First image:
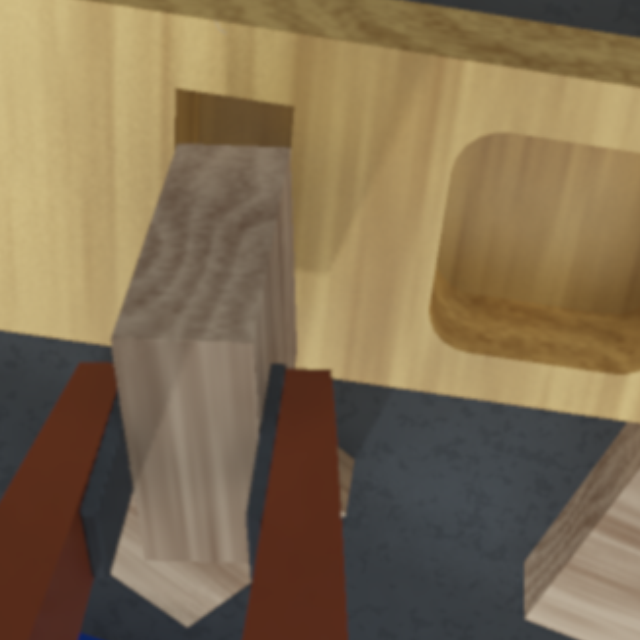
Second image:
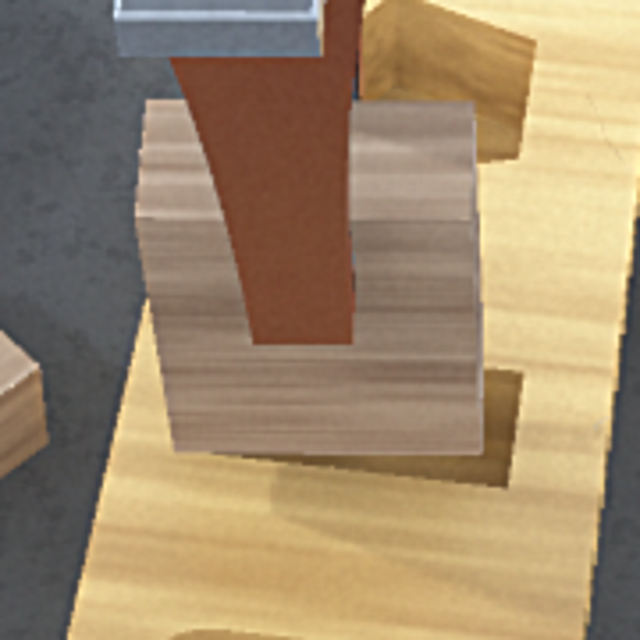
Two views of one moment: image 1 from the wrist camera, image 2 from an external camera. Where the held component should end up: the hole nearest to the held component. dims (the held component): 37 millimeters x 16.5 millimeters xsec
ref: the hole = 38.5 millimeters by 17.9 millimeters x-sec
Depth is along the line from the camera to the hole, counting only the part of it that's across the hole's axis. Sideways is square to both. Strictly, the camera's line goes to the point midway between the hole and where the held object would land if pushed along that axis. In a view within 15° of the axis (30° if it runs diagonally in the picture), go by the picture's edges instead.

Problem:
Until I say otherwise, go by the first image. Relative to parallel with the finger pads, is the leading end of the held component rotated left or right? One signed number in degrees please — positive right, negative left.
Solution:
0
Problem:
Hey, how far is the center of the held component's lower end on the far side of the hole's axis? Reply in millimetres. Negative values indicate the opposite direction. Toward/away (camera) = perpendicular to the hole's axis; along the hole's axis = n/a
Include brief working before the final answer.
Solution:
The first image: leading end at x=241, y=253, hole at x=229, y=210
The second image: leading end at x=330, y=397, hole at x=362, y=411
Let g be the gap along the axis, d the offset away from the first image's camera, and s the offset to the right in the first image
s ≈ 4.0 mm
In the first image it looks 5.4 mm out along the axis: 0.5 g + 0.86 d - 0.02 s = 5.4
In the second image it looks -3.8 mm across the axis (right is positive): -0.92 d - 0.4 s = -3.8
Solving: g = 6.8 mm, d = 2.4 mm
Answer: 2.4
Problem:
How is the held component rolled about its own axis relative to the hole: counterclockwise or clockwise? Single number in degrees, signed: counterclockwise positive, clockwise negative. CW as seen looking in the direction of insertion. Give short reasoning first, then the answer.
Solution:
Across its leading end, its midline runs from x=187, y=251 to x=294, y=254
Matched to the hole, that would run from x=187, y=246 to x=294, y=259
So it's rolled about 6° counterclockwise
Answer: 6
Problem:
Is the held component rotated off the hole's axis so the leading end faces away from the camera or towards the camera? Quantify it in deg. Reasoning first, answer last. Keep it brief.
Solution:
If it were straight, the held component would be seen about 32° from end-on
It's seen about 33° from end-on
Its back end leans 33 - 32 = 1° away from the camera, so its leading end points towards the camera
Answer: towards, 1 degree
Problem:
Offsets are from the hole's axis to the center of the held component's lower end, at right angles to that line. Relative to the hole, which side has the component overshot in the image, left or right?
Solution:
Right
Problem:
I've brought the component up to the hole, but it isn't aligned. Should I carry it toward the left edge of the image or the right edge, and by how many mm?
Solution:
The left edge, 4.0 mm
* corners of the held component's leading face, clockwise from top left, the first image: x=177, y=143, x=290, y=147, x=297, y=349, x=197, y=346
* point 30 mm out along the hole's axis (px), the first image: x=188, y=311
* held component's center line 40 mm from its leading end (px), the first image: x=204, y=418
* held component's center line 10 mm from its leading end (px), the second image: x=325, y=351
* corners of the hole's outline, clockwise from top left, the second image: x=220, y=337, x=524, y=371, x=508, y=488, x=196, y=452
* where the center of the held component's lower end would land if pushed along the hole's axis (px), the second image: x=330, y=429
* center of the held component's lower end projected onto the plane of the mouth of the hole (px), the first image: x=248, y=232
